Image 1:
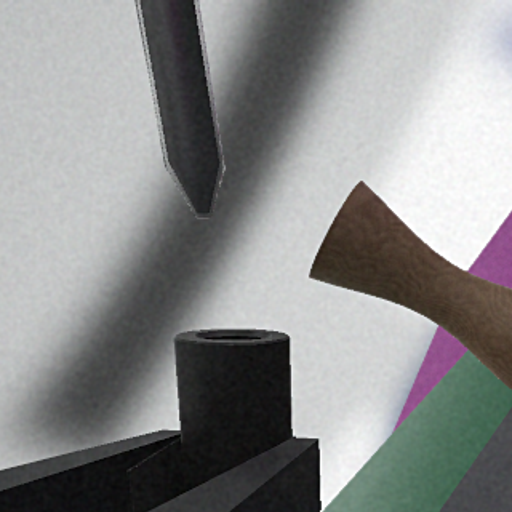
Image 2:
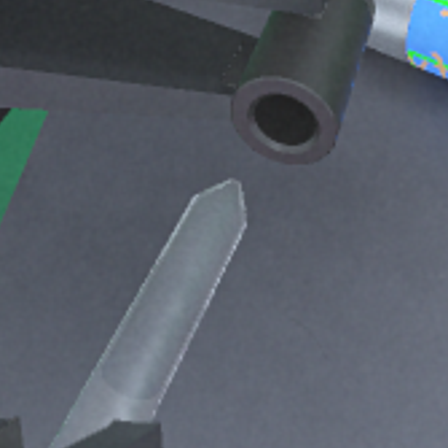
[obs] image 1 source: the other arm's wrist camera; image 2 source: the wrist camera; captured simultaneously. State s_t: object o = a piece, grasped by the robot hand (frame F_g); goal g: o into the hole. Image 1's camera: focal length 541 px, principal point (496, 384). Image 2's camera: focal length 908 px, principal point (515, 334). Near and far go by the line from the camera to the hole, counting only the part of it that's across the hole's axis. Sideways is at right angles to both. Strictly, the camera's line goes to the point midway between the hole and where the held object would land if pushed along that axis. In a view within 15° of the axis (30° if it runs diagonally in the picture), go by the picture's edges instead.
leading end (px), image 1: (203, 217)
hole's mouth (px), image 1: (234, 335)
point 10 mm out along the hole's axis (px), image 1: (231, 282)
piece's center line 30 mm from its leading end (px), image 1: (172, 28)
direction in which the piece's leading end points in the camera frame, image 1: [0.04, 0.97, 0.25]
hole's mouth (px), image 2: (283, 124)
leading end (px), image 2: (234, 184)
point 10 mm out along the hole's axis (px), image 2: (271, 158)
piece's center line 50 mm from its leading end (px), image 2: (118, 404)
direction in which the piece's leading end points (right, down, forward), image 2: [0.09, -0.69, 0.72]
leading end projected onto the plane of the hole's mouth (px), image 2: (265, 108)
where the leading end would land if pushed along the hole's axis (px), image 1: (210, 336)
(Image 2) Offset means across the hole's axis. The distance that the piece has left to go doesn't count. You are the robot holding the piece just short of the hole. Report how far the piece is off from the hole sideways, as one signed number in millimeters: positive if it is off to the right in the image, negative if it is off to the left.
-4 mm
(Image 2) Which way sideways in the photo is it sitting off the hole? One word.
left
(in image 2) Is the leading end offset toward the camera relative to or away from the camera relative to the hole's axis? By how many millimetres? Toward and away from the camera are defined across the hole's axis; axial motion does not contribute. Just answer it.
toward, 2 mm
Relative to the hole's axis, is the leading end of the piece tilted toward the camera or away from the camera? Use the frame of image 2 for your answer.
away
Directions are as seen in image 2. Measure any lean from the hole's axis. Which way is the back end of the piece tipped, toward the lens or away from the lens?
Toward the lens
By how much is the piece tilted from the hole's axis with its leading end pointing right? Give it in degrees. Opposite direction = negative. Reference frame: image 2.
4
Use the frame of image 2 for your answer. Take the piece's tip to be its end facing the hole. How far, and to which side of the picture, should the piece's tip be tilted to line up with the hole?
4° to the left
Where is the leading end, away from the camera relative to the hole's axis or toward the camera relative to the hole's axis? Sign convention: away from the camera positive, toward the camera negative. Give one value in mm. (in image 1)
-2
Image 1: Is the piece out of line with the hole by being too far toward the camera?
Yes
